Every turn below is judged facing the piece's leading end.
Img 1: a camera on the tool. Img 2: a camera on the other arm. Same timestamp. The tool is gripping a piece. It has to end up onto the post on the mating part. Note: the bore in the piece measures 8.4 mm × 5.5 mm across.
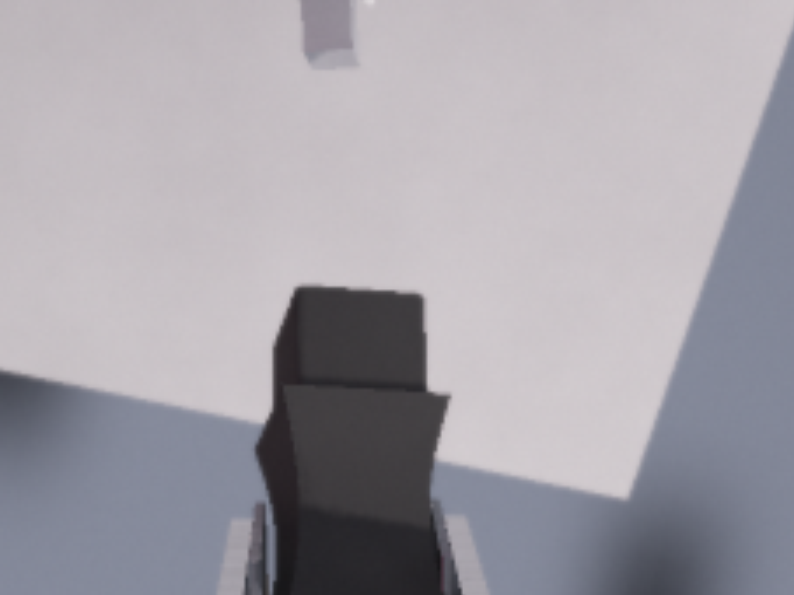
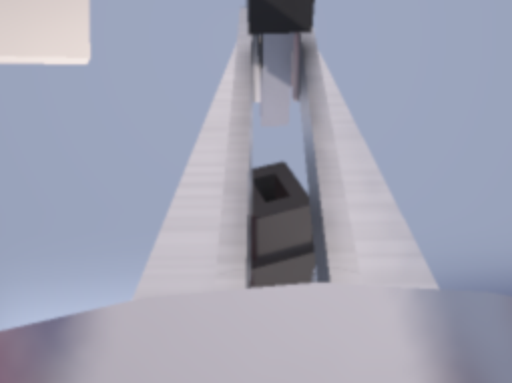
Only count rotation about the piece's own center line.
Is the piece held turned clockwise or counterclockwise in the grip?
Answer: Counterclockwise

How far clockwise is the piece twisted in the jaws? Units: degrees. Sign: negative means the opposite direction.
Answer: -11
